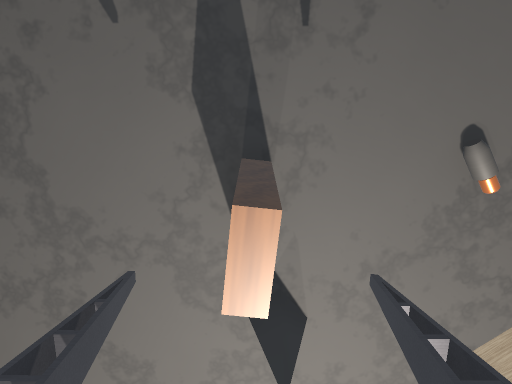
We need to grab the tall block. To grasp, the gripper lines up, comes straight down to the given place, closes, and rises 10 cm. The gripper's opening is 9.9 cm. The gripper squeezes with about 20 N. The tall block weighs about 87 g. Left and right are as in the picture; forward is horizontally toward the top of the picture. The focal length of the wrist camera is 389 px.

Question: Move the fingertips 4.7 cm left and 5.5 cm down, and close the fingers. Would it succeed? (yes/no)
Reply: no
